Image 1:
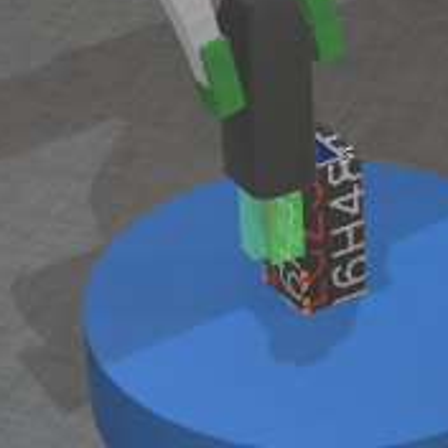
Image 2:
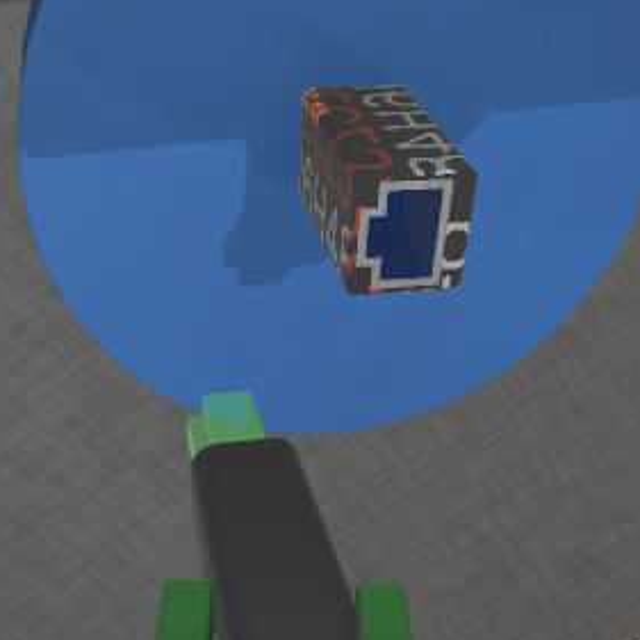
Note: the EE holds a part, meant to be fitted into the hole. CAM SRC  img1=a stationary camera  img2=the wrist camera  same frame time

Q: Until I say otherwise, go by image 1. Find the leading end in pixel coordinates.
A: (273, 247)
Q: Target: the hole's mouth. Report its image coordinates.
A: (308, 148)
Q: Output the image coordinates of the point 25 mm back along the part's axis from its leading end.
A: (267, 129)
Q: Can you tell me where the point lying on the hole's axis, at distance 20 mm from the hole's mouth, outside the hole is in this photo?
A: (304, 62)
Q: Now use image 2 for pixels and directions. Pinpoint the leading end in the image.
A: (226, 426)
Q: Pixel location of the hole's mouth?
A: (410, 235)
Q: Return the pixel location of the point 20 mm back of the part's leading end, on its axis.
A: (251, 512)
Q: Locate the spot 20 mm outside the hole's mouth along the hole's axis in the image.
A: (458, 311)
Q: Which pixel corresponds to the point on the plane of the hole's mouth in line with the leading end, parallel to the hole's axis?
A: (225, 425)
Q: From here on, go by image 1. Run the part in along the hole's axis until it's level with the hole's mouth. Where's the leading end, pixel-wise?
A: (273, 249)
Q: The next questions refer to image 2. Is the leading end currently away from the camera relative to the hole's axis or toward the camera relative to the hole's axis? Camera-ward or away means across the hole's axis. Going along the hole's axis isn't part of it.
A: Away
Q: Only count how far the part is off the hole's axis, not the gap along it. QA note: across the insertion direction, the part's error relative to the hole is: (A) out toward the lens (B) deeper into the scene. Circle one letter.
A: B
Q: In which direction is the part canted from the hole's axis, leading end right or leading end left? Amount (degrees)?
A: Left, 2°
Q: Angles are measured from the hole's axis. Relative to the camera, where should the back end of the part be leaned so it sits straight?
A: Away from the camera
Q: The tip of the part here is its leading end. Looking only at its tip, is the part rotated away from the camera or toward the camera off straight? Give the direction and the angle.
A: Away from the camera, 2°
